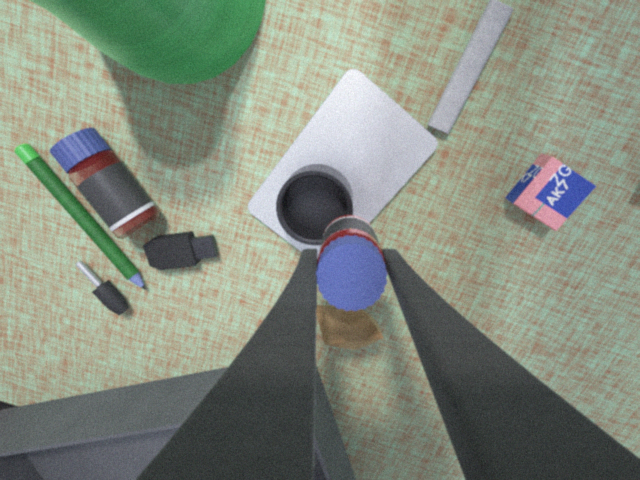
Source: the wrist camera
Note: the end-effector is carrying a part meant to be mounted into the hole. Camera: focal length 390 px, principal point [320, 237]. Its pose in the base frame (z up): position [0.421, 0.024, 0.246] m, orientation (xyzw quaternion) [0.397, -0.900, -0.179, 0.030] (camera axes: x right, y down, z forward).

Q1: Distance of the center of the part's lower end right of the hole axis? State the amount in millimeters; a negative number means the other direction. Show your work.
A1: Leading end at [349, 240], hole at [314, 209]
Gap along the axis ≈ 7.4 mm
Pushed straight in, it lands at [349, 235]
Its miss has a component of 39.9 px right
Scale that way ≈ 2.11 px/mm
Offset = 39.9 / 2.11 = 18.9 mm
Answer: 18.9

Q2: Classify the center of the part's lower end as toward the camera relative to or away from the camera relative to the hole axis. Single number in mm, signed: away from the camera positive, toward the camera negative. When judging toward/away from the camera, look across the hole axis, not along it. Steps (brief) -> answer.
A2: Leading end at [349, 240], hole at [314, 209]
Gap along the axis ≈ 7.4 mm
Pushed straight in, it lands at [349, 235]
Its miss has a component of 18.7 px away from the camera
Scale that way ≈ 2.0 px/mm
Offset = 18.7 / 2.0 = 9.4 mm
Answer: 9.4

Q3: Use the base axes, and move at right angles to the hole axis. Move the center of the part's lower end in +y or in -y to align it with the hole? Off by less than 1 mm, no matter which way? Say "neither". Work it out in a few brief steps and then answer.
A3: Move right ≈ -18.9 mm, along [-0.80, -0.60, 0.00]
Move away from the camera ≈ -9.3 mm, along [-0.60, 0.80, 0.00]
y: -18.9 × -0.6 + -9.3 × 0.8 = 3.9 mm
Answer: +y

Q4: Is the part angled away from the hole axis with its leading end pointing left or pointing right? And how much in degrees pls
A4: 0°

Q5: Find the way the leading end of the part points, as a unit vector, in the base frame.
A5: [-0.07, 0.11, -0.99]

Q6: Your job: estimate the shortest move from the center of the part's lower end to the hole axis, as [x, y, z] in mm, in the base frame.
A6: [20.7, 3.9, 0.0]

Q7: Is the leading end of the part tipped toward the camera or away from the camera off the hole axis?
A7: Away

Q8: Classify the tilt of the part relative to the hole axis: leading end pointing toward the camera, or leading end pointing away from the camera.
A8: Away
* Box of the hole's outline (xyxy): [281, 176, 347, 240]
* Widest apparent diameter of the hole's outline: 67 px
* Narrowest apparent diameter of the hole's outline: 63 px
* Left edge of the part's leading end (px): [327, 236]
